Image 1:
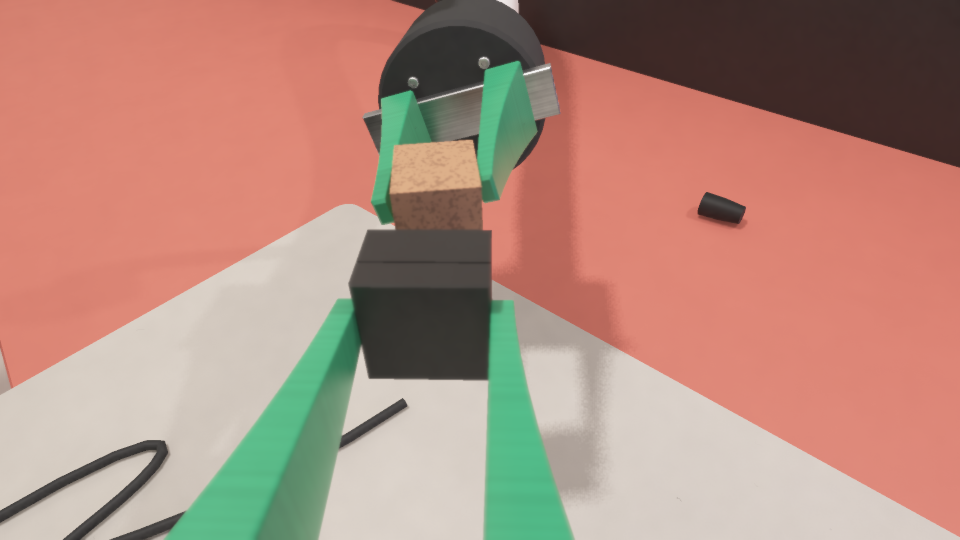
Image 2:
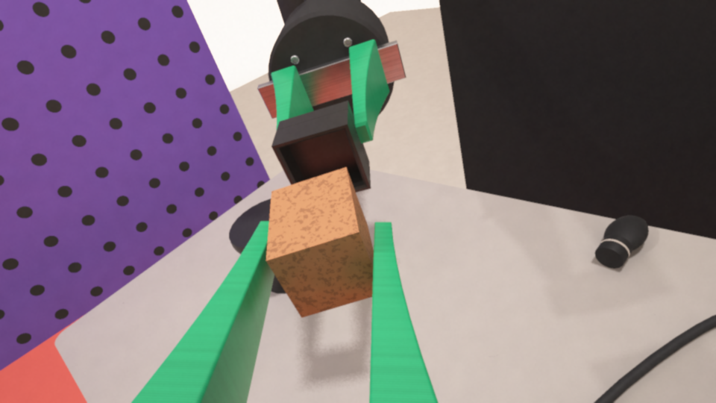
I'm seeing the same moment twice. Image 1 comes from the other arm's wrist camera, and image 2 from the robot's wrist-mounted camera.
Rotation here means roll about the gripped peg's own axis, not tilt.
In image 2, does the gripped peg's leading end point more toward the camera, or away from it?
away
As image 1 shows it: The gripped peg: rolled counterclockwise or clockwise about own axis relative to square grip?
clockwise
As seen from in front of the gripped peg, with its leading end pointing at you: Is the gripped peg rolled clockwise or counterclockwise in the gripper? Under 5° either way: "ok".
clockwise
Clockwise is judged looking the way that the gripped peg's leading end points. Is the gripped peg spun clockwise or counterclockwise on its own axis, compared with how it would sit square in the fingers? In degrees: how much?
counterclockwise, 14.7°
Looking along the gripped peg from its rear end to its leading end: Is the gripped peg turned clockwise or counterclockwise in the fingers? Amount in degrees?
counterclockwise, 14.7°
